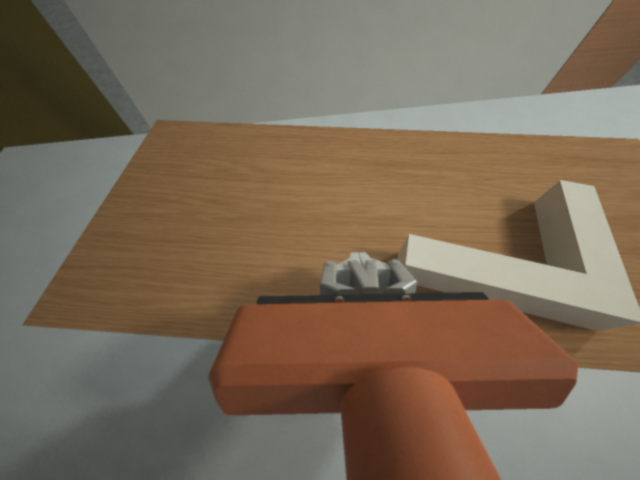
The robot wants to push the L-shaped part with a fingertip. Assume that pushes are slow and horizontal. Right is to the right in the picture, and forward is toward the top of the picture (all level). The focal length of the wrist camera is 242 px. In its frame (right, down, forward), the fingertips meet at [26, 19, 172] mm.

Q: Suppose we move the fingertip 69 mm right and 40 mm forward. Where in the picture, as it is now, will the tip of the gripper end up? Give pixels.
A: [440, 220]

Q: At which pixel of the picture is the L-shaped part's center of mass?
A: [530, 262]

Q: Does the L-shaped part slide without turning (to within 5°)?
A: No.
